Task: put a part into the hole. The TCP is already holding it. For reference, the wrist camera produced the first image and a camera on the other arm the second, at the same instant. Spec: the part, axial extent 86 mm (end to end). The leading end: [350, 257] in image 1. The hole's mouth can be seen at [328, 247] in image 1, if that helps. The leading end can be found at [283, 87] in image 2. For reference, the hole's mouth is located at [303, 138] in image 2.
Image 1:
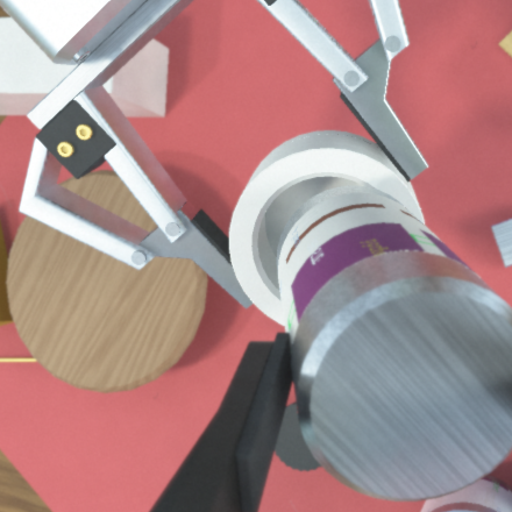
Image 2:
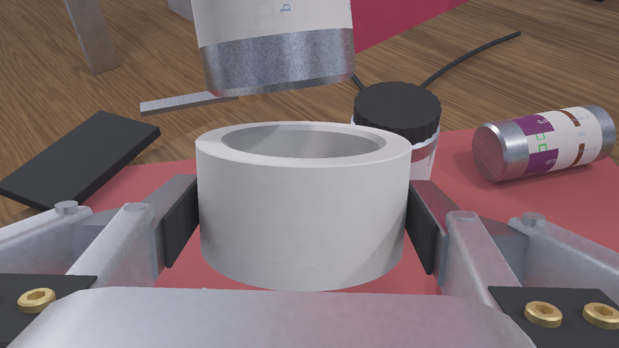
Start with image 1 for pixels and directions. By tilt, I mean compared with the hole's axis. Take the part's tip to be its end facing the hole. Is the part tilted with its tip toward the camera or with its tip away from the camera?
It's tilted 4° with its tip away from the camera.
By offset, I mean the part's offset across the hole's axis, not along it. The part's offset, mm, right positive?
6.5 mm
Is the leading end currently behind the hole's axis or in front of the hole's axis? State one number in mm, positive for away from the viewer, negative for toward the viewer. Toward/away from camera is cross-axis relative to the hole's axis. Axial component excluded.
-1.9
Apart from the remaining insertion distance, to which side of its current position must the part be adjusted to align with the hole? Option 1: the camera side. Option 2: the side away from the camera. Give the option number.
2
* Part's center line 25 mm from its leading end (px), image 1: [364, 285]
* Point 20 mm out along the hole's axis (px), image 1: [326, 271]
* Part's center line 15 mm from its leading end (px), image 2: [275, 31]
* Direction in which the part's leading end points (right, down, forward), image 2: [0.12, 0.96, 0.24]
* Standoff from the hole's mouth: 13.8 mm
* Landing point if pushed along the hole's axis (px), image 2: [282, 135]
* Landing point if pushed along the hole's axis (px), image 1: [350, 242]
